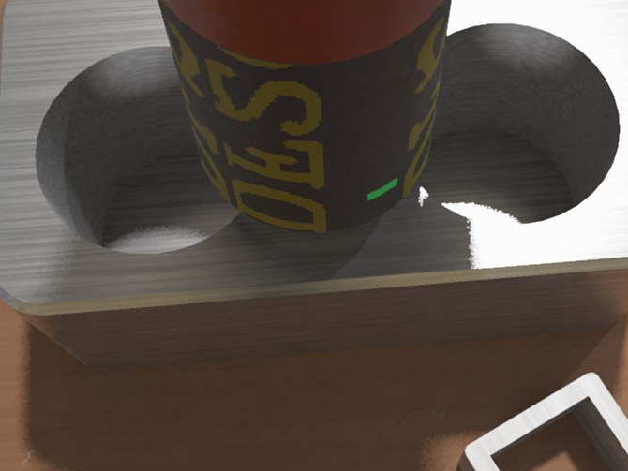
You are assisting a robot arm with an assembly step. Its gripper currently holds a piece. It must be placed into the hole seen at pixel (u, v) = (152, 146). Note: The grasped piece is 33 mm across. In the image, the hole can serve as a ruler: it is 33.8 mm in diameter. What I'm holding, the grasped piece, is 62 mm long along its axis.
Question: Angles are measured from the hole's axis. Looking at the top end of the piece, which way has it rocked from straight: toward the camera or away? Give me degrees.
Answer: Away from the camera, 5.5°
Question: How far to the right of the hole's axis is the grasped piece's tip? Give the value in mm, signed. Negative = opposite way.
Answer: 23
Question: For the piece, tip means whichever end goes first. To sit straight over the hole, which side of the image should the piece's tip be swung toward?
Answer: Right
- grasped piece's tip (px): [314, 132]
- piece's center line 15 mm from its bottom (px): [310, 60]
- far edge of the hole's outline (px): [125, 50]
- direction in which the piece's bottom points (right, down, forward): [-0.05, 0.39, 0.92]
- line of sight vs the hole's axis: 31.8°
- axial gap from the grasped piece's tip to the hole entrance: 3 mm
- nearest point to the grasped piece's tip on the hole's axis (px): [146, 134]
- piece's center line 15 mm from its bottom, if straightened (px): [306, 72]
